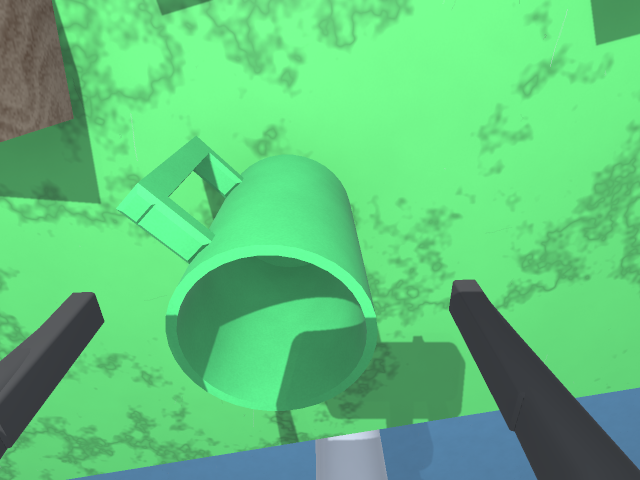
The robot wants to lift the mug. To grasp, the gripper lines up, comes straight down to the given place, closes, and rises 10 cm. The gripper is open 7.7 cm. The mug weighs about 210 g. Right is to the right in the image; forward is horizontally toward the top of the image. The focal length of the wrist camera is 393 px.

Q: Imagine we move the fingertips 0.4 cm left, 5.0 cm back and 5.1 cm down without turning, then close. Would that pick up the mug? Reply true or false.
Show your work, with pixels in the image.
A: Open fingertips: (185, 332) and (381, 325)
Their height above the table: 7.8 cm
Way in: clear.
The fingers overlap it by 2.2 cm from their tips.
Width at the pads: 6.2 cm
Once gripped, the pads press on it about 20° from head-on.
Weight: about 210 g
Center of mass: (273, 245), 2.1 cm horizontally from the middle of where it's gripped
The pads can hold that.
Answer: true

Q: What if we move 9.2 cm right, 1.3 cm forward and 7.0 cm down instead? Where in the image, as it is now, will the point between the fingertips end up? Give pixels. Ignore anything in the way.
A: (540, 157)

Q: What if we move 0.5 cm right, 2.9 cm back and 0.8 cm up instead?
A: (298, 422)

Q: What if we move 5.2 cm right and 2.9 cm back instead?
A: (483, 392)

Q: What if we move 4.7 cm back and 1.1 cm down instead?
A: (286, 410)

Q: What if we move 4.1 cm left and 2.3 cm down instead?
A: (129, 253)

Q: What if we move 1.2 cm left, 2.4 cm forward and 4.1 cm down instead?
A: (242, 148)

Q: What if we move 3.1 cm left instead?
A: (135, 302)
